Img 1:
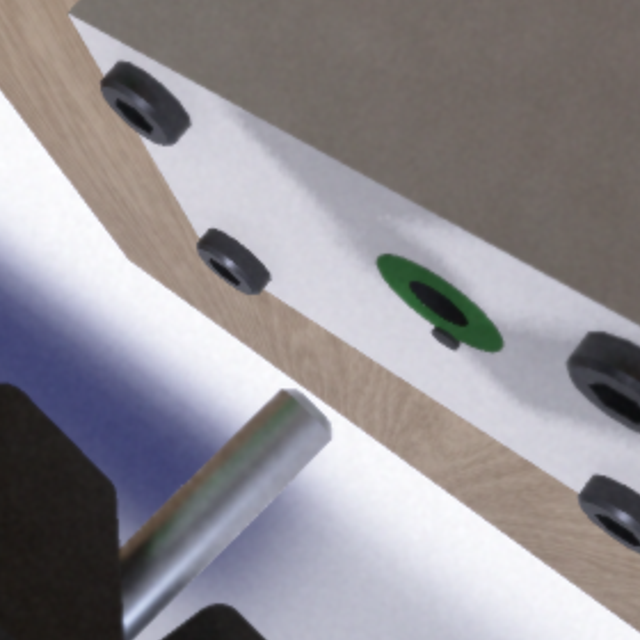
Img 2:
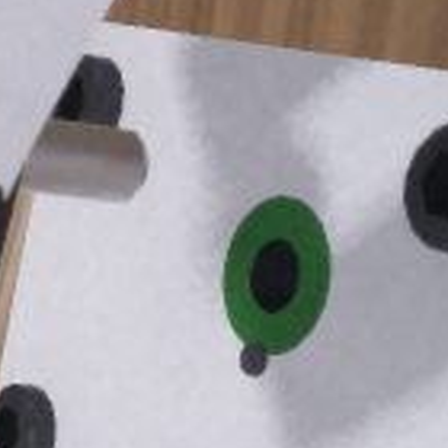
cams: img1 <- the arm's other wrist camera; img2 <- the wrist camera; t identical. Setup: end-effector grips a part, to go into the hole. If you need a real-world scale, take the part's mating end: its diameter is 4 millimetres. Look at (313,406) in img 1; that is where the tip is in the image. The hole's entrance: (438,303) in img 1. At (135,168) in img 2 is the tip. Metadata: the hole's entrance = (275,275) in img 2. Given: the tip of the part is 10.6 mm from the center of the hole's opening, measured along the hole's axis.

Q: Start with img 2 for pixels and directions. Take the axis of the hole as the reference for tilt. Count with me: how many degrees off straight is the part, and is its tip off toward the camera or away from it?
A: 7 degrees, toward the camera.
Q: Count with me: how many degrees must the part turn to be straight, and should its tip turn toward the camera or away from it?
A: 7 degrees, away from the camera.
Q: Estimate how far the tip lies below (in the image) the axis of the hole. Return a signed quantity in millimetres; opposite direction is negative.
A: -4.9
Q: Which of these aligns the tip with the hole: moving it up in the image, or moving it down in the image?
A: down
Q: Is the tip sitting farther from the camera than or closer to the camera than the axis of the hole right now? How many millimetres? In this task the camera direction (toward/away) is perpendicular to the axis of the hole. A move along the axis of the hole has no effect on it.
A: 0.3 mm closer
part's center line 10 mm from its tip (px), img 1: (186,533)
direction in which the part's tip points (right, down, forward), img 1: [0.72, -0.69, 0.10]
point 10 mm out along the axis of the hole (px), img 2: (128,258)
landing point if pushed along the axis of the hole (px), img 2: (291,190)
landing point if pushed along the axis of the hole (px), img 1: (425,265)
